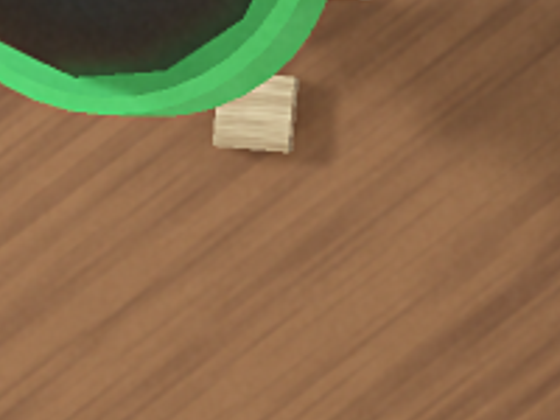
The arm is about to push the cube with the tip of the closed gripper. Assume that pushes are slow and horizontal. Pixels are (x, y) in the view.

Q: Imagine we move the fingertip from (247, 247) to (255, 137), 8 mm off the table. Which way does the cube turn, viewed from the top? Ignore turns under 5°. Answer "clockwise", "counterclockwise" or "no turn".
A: no turn
